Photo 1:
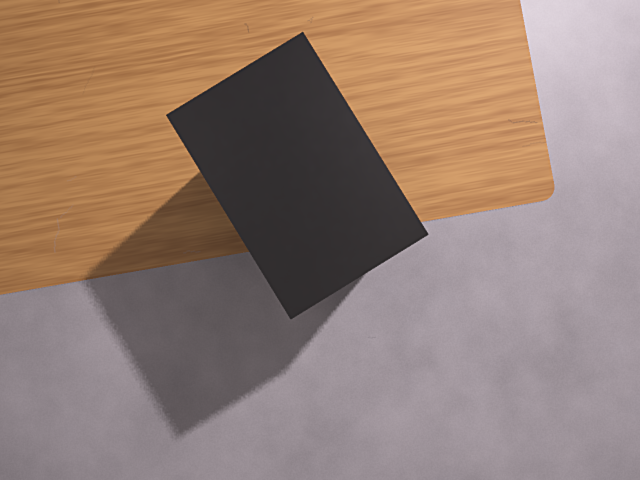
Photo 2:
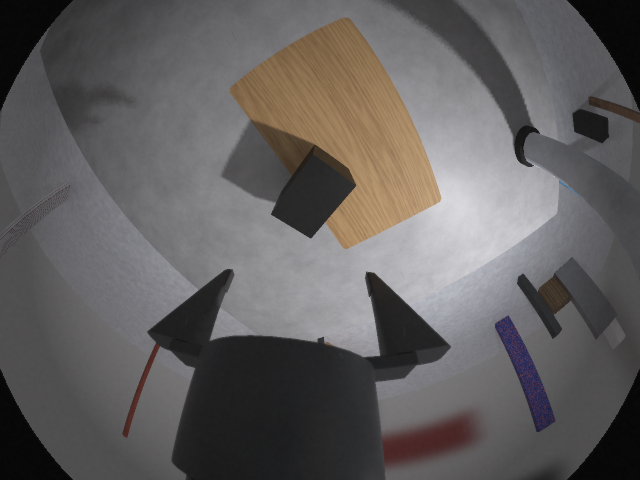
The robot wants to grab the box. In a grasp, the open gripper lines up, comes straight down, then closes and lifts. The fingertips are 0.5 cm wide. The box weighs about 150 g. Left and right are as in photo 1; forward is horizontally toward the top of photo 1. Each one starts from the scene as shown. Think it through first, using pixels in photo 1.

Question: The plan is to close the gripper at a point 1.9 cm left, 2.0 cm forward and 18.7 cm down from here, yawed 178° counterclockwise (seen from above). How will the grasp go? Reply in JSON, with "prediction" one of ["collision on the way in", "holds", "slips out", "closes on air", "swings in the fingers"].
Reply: Open fingertips: [171, 200] and [246, 44]
Their height above the table: 6.4 cm
Way in: clear.
The fingers overlap it by 2.0 cm from their tips.
They meet a corner or a slope.
That's too steep for friction to hold.
Answer: {"prediction": "slips out"}

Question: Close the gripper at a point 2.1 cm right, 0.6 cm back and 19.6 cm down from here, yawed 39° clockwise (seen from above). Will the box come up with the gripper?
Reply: Open fingertips: [220, 218] and [368, 141]
Their height above the table: 5.5 cm
Way in: clear.
The fingers overlap it by 2.9 cm from their tips.
Width at the pads: 6.8 cm
Once gripped, the pads press on it head-on.
Weight: about 150 g
Center of mass: [301, 188], 0.4 cm horizontally from the middle of where it's gripped
The pads can hold that.
Answer: Yes

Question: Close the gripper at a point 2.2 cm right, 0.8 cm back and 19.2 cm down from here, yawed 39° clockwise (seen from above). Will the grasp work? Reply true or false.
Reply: Open fingertips: [222, 223] and [372, 145]
Their height above the table: 5.9 cm
Way in: clear.
The fingers overlap it by 2.5 cm from their tips.
Width at the pads: 6.8 cm
Once gripped, the pads press on it head-on.
Weight: about 150 g
Center of mass: [301, 188], 0.3 cm horizontally from the middle of where it's gripped
The pads can hold that.
Answer: true
